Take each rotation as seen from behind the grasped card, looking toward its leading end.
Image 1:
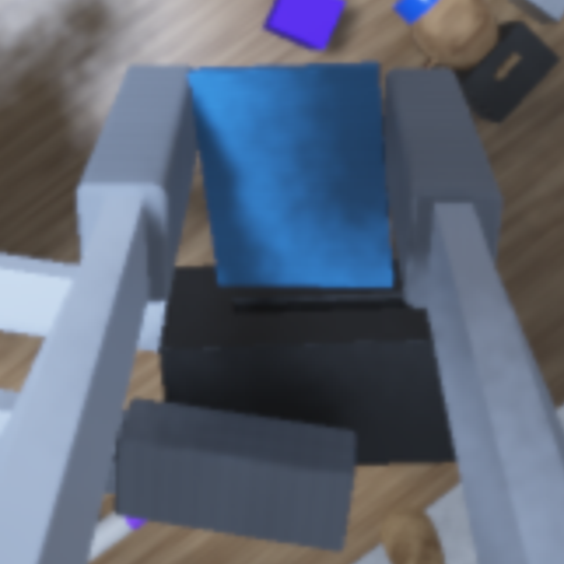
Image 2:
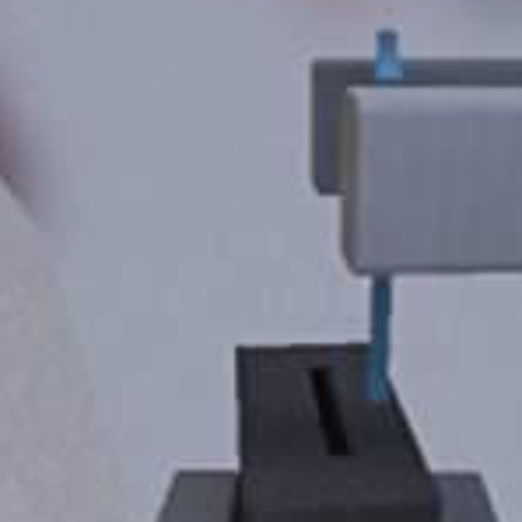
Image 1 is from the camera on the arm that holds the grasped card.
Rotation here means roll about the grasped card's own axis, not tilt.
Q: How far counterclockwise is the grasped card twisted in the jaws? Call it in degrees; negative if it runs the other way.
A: -8

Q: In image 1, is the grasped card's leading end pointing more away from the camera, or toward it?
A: away

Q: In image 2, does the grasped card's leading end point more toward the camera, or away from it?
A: away

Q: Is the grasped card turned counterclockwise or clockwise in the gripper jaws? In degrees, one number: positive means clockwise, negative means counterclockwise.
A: 8
